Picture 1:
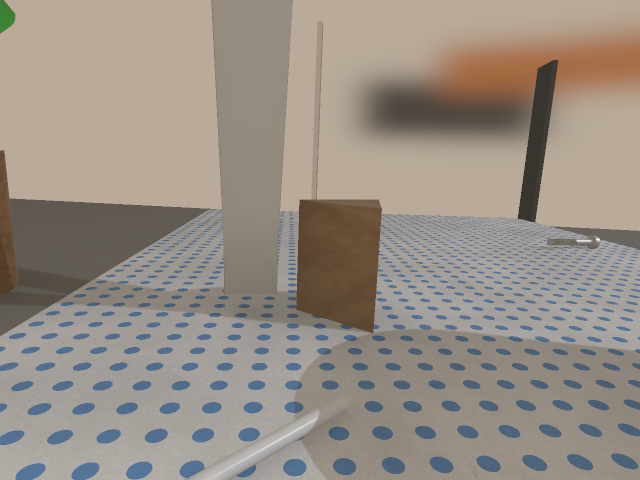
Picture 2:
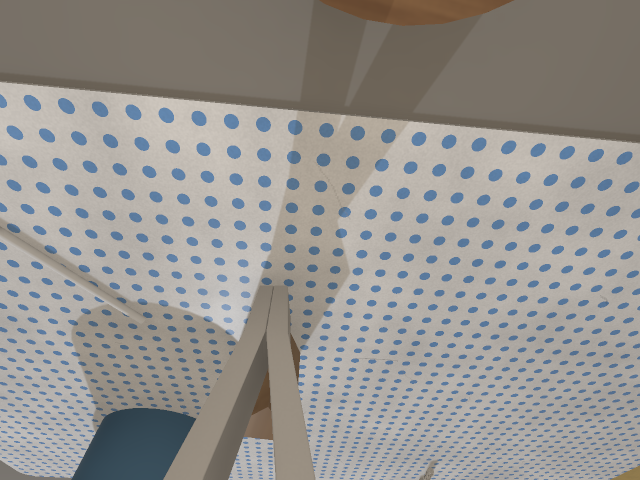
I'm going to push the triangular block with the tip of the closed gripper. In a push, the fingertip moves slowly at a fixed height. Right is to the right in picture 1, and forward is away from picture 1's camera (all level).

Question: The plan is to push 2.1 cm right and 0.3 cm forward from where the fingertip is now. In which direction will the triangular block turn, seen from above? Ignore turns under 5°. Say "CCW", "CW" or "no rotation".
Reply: CW
